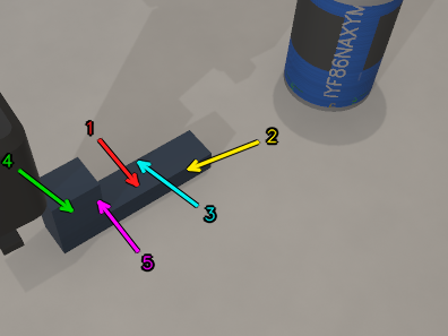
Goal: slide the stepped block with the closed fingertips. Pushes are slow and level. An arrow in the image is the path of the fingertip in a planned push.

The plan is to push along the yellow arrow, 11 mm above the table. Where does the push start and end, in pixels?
From (257, 142) to (189, 169)

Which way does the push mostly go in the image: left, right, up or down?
left

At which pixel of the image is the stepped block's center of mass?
(108, 192)

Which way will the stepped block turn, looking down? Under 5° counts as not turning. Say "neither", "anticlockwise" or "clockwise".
neither
